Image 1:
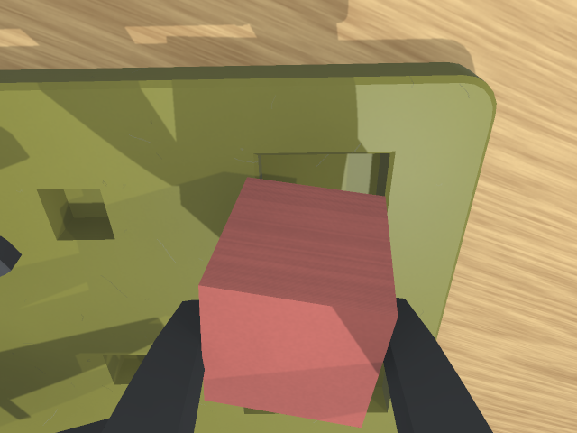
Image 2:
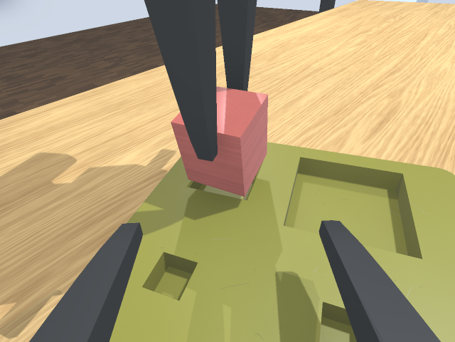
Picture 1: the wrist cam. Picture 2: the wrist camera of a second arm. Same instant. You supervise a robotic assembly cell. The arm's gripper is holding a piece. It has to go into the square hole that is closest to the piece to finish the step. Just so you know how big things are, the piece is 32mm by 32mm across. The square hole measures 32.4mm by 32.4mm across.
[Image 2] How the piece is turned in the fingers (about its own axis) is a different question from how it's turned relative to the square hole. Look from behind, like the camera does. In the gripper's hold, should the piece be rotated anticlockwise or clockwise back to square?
It should be rotated anticlockwise by 6 degrees.

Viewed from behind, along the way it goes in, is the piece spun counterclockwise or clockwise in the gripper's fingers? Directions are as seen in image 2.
clockwise

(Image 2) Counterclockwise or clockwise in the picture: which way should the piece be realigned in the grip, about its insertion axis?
counterclockwise

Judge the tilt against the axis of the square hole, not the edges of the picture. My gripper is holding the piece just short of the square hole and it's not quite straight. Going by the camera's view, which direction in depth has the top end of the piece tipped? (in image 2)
Toward the camera

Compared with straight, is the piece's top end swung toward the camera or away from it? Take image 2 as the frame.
The top end is swung toward the camera.

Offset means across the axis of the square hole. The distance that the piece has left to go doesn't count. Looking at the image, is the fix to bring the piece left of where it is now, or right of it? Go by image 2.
The fix is to bring it left.

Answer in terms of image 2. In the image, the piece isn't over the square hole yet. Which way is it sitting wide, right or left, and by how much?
Right, 1.2 mm

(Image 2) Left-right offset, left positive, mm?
-1.2 mm

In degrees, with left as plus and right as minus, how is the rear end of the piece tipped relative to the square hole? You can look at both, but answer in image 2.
+3°

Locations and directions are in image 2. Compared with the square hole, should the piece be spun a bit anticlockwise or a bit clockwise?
anticlockwise

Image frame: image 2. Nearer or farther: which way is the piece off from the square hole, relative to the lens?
Nearer
